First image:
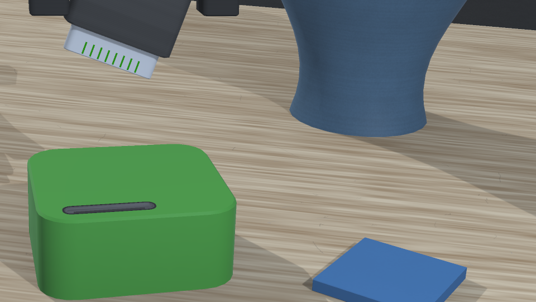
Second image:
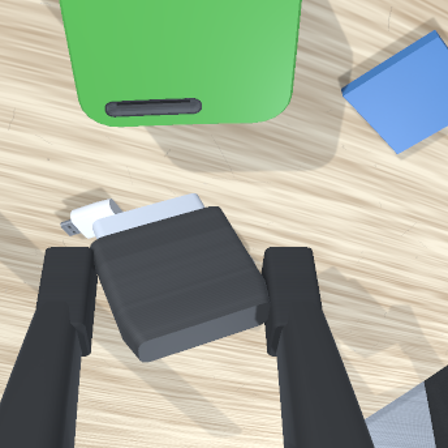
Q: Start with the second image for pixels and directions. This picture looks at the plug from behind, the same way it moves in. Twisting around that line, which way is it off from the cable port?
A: Clockwise.
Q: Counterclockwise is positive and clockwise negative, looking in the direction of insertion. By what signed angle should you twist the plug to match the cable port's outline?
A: +2°
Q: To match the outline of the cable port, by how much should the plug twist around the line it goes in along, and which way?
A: Anticlockwise, 2°.
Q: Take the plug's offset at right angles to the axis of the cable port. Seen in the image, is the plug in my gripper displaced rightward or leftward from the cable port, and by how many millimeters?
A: Leftward, 1 mm
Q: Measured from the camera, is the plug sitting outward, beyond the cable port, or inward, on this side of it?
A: Inward
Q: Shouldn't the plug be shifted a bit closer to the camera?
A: No
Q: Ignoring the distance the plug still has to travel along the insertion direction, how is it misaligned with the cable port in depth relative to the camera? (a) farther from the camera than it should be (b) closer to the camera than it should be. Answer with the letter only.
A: b
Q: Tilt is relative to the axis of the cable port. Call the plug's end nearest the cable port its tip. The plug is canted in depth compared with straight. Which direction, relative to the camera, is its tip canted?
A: Away from the camera
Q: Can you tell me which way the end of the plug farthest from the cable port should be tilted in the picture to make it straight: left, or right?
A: Left
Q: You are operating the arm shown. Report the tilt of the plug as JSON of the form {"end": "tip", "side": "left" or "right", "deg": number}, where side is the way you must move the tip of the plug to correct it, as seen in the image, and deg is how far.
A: {"end": "tip", "side": "right", "deg": 20}
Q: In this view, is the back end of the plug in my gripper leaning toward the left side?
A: No
